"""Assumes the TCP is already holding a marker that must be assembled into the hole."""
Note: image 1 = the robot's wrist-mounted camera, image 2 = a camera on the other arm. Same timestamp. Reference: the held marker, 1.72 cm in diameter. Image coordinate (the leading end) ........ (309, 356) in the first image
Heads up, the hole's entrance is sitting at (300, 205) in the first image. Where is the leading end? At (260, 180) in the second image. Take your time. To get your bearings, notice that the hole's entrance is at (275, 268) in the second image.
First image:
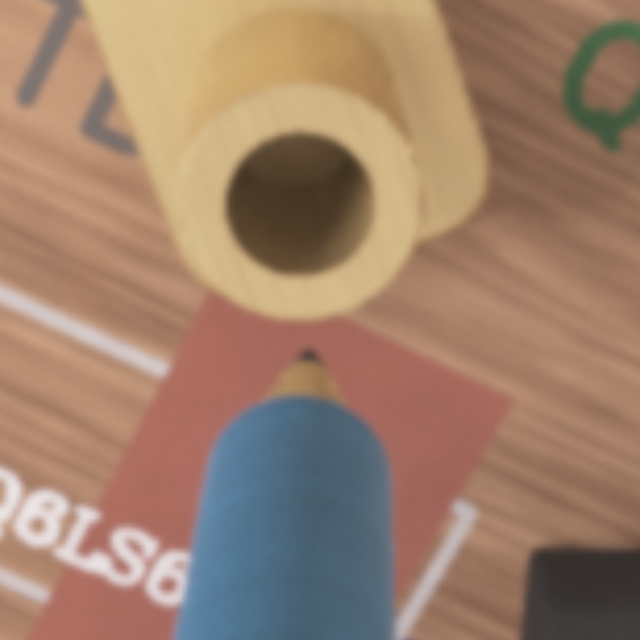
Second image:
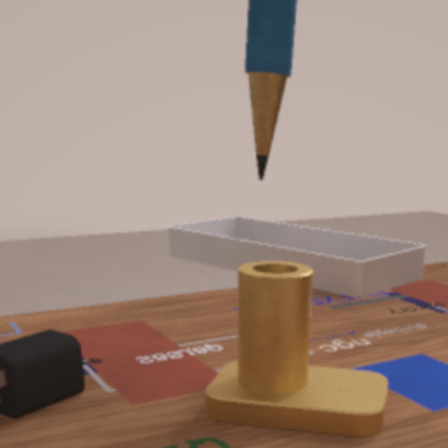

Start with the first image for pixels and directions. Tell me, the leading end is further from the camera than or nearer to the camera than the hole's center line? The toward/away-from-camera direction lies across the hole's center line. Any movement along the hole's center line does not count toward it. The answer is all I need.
Further
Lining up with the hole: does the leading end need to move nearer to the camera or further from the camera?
Nearer
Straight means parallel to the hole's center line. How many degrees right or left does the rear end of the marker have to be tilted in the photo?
3° right.
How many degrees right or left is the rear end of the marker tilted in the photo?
3° left.
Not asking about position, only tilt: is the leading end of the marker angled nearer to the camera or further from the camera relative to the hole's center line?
Further
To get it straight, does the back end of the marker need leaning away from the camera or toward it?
Away from the camera
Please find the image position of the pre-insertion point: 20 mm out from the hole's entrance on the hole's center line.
(303, 254)
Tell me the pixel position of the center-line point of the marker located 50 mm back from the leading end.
(294, 539)
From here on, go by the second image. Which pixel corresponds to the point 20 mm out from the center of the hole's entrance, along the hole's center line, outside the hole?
(276, 217)
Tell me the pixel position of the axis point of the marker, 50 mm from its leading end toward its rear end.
(270, 33)
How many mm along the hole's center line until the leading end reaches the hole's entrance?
33.4 mm
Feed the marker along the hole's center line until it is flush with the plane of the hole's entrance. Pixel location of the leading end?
(259, 266)
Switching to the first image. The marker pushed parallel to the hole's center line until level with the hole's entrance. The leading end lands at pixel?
(302, 261)
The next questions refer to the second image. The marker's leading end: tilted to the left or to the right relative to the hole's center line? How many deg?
Left, 3 deg
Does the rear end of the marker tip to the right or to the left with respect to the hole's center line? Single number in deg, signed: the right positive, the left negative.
+3
